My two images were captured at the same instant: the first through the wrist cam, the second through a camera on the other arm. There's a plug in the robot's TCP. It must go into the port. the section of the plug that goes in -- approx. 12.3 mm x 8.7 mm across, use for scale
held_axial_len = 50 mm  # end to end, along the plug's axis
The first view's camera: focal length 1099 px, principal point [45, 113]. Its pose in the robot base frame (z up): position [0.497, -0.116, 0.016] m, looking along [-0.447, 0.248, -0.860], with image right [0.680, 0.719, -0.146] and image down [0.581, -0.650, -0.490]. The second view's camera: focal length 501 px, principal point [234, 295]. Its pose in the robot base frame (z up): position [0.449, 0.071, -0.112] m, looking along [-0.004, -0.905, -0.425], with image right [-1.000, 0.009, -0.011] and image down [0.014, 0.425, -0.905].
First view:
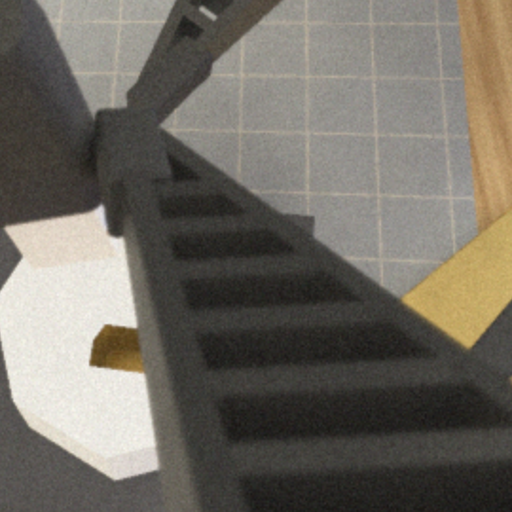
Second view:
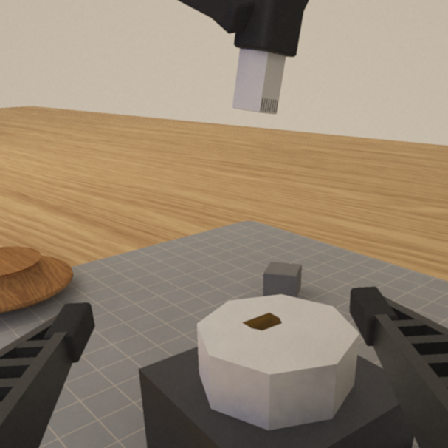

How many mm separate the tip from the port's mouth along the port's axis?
68.2 mm
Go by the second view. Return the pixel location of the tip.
[256, 111]
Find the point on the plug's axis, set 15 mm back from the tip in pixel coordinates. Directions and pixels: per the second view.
[264, 56]
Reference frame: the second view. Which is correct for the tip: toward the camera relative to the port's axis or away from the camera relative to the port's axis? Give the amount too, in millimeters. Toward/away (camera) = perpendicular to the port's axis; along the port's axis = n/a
4.3 mm away
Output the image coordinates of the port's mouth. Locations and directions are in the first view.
[123, 348]
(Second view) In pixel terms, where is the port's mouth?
[264, 322]
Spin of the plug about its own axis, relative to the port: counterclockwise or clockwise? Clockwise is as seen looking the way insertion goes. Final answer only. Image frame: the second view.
counterclockwise
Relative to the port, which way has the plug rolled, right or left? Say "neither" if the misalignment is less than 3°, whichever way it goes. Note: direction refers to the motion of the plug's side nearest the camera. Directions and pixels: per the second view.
right
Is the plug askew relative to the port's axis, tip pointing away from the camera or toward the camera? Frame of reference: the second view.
toward
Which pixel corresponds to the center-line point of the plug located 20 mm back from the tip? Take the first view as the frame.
[33, 164]
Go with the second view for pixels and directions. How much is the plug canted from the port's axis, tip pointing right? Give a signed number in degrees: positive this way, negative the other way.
-8.4
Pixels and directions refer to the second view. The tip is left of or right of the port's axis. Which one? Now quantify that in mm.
3.2 mm left
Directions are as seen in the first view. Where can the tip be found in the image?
[74, 236]
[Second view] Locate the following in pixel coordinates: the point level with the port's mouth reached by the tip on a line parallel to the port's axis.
[255, 316]
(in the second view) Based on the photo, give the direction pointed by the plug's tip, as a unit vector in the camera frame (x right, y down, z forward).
[-0.14, 0.92, 0.38]
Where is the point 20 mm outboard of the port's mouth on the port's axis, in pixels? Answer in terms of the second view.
[264, 268]
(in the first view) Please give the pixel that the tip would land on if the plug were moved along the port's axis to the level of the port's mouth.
[118, 374]
